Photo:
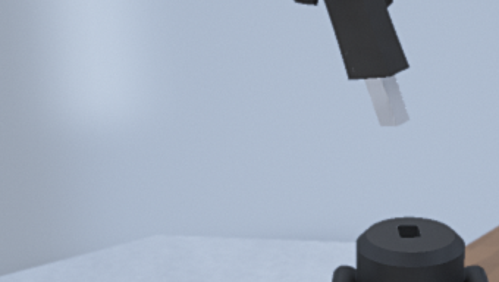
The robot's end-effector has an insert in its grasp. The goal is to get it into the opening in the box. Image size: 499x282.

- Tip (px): (395, 123)
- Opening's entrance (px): (409, 231)
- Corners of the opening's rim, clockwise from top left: (397, 225), (417, 224), (421, 237), (400, 237)
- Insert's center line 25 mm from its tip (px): (358, 14)
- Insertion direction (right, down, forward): [0.00, 0.96, 0.27]
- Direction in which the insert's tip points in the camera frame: [0.32, 0.91, 0.26]
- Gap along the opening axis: 28.7 mm
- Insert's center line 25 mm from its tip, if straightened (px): (395, 8)
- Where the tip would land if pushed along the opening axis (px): (394, 242)
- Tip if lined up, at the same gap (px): (410, 115)
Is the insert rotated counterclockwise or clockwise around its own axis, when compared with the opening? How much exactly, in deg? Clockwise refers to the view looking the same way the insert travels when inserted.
Counterclockwise, 33 deg
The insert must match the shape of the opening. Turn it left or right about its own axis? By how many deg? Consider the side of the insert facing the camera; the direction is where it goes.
Left, 33 deg
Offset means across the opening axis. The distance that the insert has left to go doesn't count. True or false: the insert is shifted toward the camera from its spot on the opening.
True
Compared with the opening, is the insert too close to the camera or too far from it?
Too close
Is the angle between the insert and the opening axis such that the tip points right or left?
Right
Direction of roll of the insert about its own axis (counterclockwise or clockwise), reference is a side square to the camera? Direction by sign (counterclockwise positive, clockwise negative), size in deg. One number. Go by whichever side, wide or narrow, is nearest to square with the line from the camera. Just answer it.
+33
